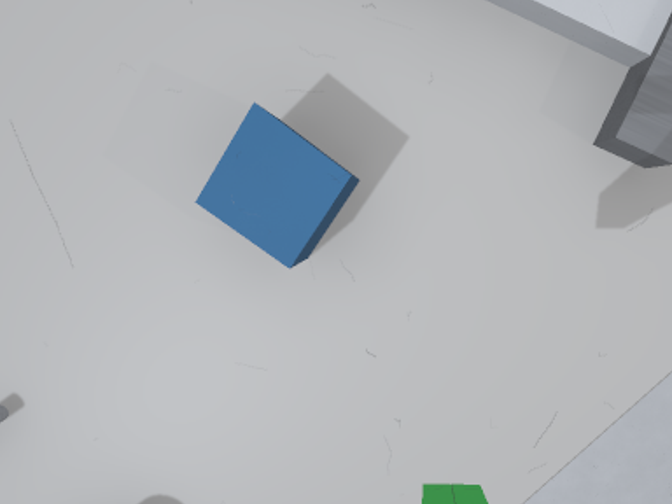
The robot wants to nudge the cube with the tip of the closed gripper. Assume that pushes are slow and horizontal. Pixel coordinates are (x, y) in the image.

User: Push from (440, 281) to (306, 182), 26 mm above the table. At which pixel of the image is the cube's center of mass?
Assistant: (284, 190)

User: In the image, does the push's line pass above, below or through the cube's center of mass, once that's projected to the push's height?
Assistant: Above it

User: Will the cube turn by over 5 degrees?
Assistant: Yes.
